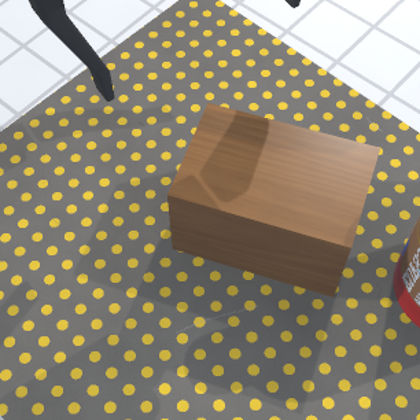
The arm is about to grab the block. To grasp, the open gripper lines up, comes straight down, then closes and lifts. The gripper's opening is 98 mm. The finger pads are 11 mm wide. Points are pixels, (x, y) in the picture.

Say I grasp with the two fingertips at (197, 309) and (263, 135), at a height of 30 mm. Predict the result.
It's held firmly, and lifts cleanly.
